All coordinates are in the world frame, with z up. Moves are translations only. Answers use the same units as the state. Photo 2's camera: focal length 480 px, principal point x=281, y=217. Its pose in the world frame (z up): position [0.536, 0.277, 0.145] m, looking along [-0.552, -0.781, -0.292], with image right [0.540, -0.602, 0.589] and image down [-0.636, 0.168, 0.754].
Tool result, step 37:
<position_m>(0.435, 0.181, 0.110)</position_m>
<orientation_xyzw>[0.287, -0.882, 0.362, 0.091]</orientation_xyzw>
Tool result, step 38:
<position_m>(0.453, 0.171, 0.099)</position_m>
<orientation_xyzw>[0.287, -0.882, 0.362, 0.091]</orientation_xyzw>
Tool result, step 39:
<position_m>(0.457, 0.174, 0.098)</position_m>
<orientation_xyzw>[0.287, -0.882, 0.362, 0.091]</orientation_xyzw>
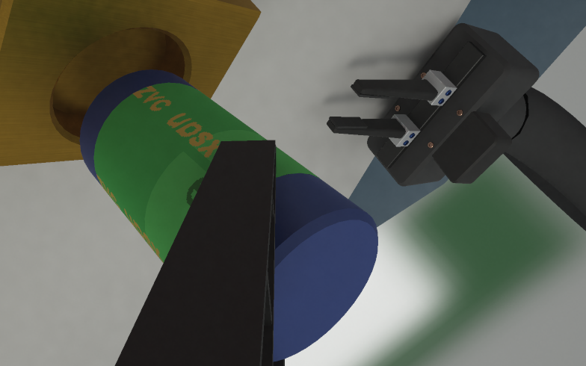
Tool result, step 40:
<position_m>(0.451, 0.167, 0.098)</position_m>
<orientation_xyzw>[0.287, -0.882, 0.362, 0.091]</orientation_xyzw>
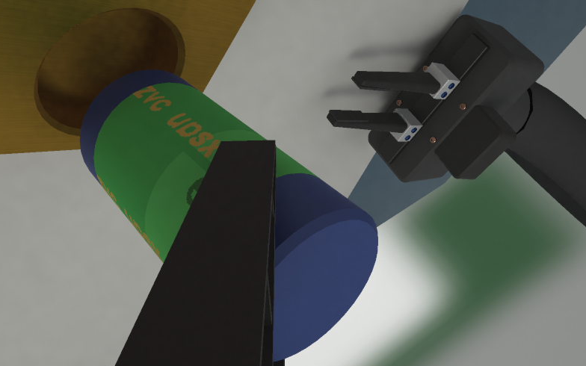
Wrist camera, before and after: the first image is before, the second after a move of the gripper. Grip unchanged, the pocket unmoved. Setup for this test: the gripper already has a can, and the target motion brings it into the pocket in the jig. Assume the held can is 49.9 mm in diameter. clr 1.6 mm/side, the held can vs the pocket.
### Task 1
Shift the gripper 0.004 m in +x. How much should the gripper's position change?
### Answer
(0.004, 0.000, 0.000)
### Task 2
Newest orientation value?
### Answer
[0.287, -0.882, 0.362, 0.091]
